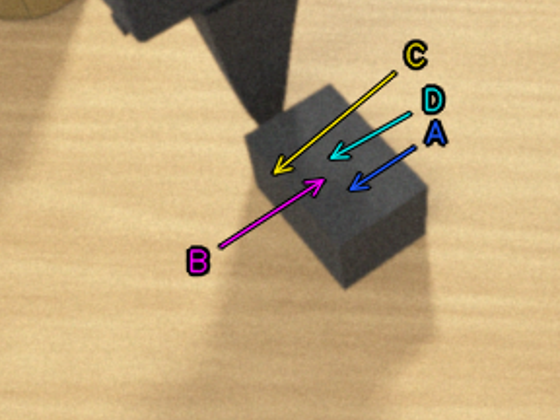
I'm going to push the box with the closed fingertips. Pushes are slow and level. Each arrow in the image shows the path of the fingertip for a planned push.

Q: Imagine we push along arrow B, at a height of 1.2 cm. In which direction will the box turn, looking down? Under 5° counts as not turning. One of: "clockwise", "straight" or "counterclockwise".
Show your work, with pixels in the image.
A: The push goes from [220, 246] to [322, 180].
In the image, it goes mostly right.
The center of mass is at [337, 186]. Projected to the push's height, it's at [338, 197].
The push's line passes above the center of mass.
Pushing right, above the center of mass, turns it clockwise.
Answer: clockwise
